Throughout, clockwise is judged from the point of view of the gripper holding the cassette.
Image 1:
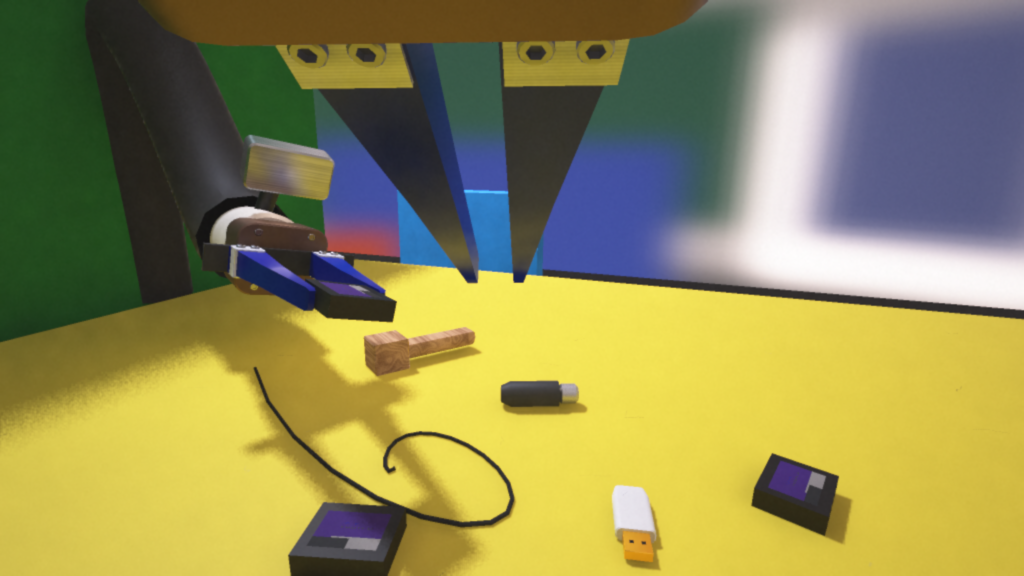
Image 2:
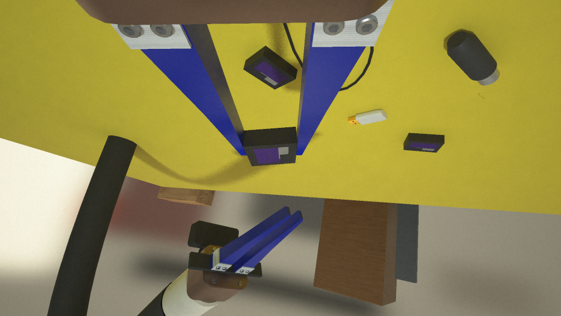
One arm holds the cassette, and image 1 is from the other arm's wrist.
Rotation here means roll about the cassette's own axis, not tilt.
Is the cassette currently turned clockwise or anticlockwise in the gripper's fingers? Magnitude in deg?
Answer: anticlockwise, 4.3 degrees

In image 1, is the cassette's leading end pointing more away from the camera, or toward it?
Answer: toward
